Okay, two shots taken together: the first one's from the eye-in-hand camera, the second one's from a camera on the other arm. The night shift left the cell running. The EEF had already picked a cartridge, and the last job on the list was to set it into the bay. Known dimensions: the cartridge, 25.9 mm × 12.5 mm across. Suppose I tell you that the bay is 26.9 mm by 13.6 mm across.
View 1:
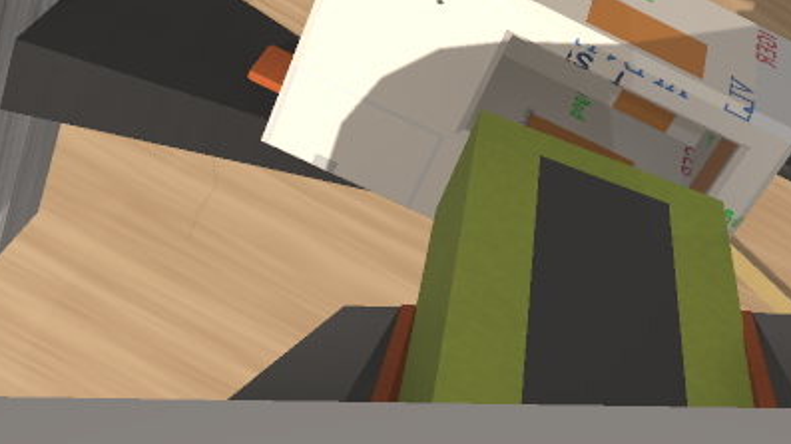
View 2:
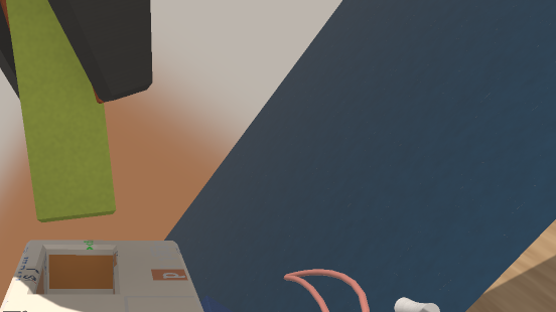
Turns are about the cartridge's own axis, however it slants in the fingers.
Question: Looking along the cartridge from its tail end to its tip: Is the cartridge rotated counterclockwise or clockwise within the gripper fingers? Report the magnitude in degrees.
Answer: 22 deg clockwise
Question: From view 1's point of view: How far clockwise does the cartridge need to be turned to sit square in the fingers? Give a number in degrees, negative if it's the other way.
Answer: -22
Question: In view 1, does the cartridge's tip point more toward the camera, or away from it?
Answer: Away
